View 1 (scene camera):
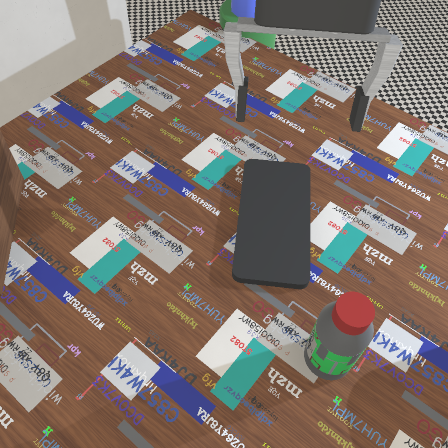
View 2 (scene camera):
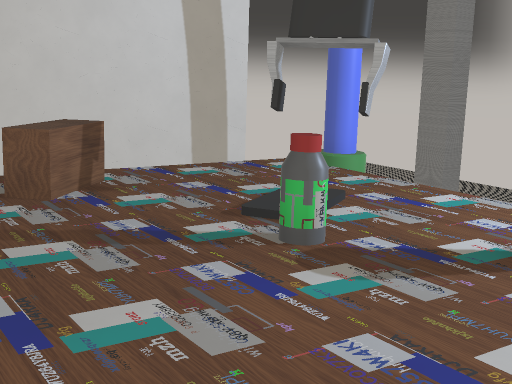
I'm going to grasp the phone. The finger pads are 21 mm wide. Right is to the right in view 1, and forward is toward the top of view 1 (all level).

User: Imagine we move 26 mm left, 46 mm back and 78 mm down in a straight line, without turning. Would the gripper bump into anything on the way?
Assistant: No.
